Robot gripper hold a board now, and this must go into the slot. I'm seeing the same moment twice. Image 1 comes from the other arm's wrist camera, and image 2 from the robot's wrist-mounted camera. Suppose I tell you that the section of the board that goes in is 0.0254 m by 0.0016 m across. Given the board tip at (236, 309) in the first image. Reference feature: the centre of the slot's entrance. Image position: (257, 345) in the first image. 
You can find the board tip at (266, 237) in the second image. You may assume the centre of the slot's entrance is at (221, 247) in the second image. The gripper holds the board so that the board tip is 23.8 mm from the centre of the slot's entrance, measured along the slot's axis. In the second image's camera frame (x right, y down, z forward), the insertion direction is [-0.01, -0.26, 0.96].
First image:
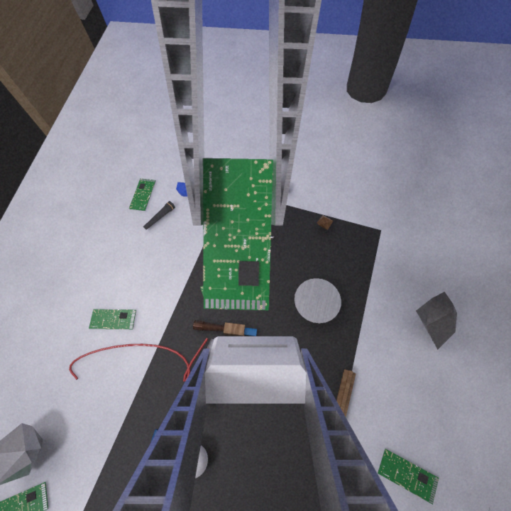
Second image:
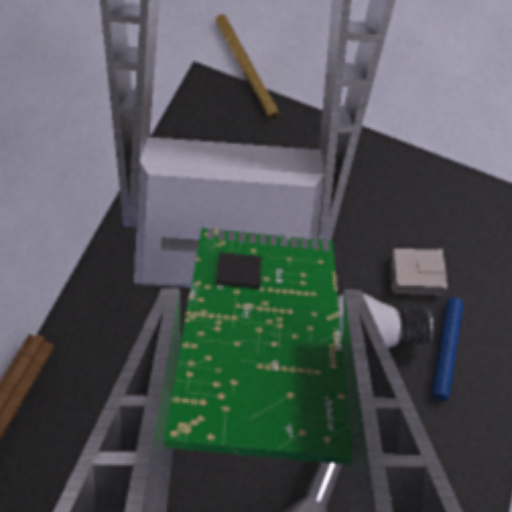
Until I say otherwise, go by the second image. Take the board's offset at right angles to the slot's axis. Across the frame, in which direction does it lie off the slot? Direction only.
right

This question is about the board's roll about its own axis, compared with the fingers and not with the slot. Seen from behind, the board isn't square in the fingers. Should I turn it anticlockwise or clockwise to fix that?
anticlockwise

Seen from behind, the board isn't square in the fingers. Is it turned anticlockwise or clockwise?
clockwise

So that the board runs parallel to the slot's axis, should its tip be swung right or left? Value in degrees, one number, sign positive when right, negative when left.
-1

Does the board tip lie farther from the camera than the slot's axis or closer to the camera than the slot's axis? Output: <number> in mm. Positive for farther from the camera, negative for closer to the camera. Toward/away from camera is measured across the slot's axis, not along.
-16

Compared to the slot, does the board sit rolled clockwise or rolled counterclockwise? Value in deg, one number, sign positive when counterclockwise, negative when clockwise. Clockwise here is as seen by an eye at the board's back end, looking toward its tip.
-1
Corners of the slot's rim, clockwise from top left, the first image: (228, 344), (287, 344), (287, 347), (227, 347)
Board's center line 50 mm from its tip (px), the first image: (237, 178)
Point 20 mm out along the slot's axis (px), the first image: (258, 304)
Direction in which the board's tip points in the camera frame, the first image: [-0.02, 0.99, 0.17]
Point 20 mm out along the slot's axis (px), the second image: (217, 296)
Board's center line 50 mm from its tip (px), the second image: (259, 417)
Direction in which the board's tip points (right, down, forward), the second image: [0.01, -0.29, 0.96]
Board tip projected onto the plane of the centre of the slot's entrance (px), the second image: (266, 185)
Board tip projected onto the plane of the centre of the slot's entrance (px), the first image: (236, 364)
